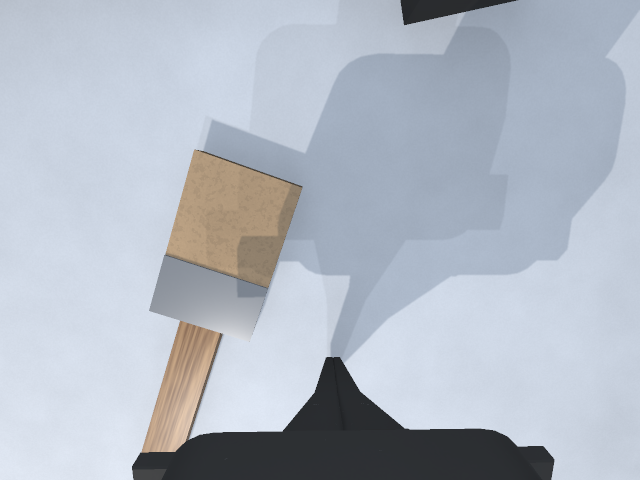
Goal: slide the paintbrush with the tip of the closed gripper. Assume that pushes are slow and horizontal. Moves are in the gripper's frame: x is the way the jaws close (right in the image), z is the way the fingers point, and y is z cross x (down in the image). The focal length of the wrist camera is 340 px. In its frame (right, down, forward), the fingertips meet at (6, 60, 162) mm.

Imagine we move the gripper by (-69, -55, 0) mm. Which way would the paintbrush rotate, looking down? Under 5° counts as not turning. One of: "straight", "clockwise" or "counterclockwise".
counterclockwise

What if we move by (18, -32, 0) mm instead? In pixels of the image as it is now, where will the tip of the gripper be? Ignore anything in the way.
(372, 302)
